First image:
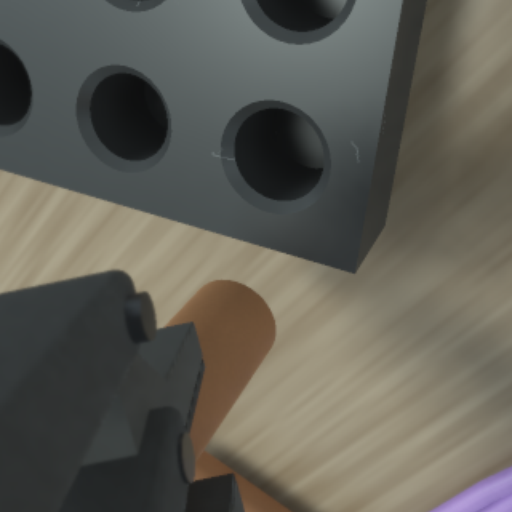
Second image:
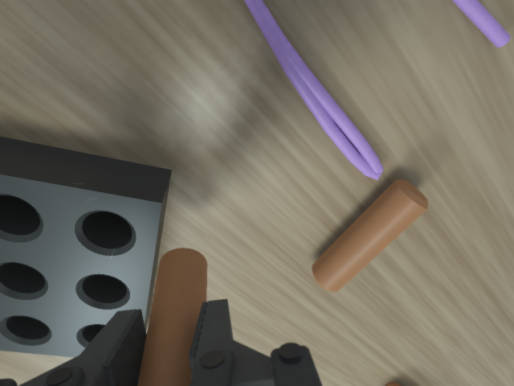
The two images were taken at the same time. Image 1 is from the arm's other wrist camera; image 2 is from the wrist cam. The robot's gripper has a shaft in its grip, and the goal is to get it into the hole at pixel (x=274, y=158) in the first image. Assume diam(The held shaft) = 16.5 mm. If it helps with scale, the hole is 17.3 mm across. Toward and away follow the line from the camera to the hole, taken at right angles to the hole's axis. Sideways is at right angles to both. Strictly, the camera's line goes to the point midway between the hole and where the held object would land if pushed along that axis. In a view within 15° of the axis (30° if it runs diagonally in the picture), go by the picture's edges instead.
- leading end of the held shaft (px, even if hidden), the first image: (237, 315)
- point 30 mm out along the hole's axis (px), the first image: (190, 222)
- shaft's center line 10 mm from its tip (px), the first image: (212, 346)
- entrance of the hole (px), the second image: (105, 234)
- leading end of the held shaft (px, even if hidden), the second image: (184, 261)
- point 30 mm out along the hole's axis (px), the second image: (73, 302)
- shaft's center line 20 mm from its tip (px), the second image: (179, 307)
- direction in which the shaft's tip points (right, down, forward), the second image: [-0.10, -0.55, 0.83]
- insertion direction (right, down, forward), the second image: [-0.06, -0.55, 0.83]
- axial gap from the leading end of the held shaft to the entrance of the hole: 7 mm
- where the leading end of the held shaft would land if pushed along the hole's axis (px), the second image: (186, 248)
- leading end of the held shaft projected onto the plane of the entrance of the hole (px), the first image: (253, 297)
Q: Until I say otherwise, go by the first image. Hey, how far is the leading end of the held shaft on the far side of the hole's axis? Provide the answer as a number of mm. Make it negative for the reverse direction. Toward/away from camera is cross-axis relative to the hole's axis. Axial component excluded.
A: 24
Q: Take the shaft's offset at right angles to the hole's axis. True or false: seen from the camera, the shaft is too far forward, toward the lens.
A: False
